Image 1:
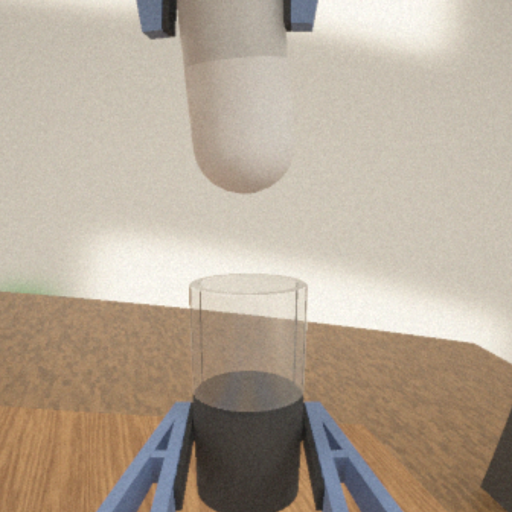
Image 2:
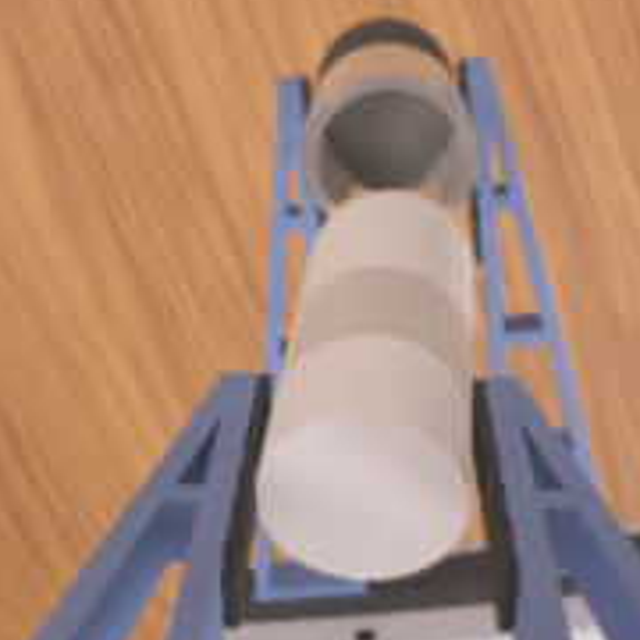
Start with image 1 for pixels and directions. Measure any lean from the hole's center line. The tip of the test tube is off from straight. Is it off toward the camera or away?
away
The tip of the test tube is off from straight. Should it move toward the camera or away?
toward
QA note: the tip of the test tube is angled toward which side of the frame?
Right
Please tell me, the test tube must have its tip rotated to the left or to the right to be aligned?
To the left.
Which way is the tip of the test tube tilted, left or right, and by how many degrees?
Right, 5 degrees
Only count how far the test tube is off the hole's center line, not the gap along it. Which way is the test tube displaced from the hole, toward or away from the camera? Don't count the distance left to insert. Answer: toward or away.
toward
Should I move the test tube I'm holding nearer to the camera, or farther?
I should move it farther.
